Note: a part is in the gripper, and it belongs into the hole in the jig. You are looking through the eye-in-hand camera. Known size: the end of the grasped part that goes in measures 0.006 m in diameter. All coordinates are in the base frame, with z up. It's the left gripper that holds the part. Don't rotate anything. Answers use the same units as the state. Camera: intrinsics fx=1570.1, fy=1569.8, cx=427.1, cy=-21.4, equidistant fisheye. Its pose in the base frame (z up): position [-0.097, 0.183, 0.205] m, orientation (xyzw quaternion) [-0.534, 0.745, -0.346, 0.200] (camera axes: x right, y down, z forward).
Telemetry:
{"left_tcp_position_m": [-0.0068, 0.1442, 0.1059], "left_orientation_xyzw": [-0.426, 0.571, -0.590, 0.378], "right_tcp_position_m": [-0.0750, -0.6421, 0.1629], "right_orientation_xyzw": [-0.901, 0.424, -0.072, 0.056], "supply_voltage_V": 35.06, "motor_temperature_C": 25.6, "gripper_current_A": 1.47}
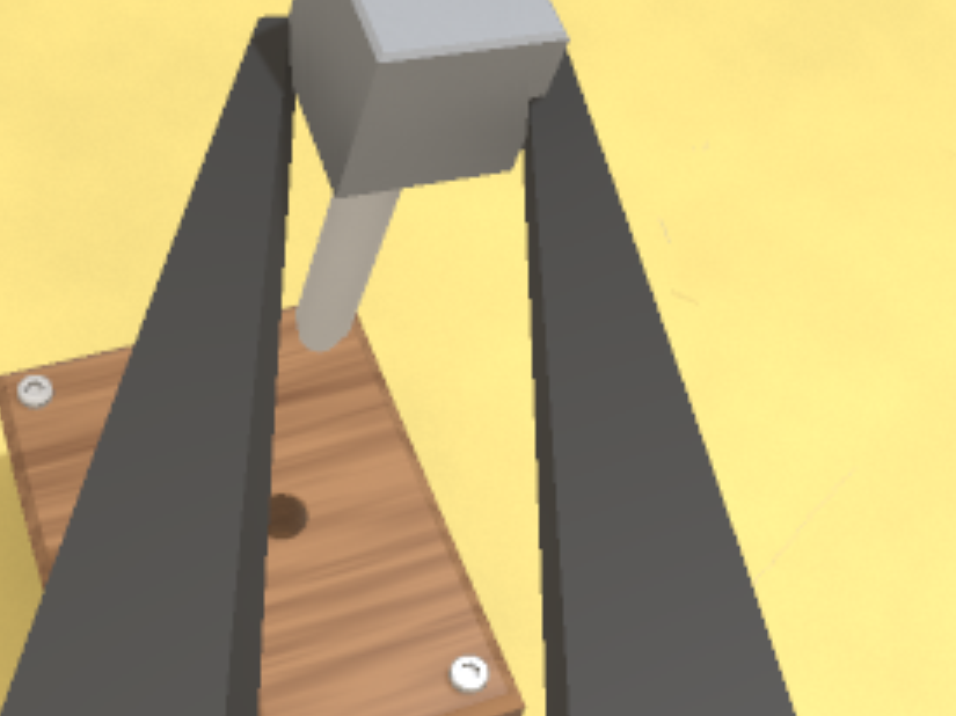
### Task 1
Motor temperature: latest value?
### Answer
25.6 C

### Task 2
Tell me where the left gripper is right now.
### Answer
[-0.0068, 0.1442, 0.1059]
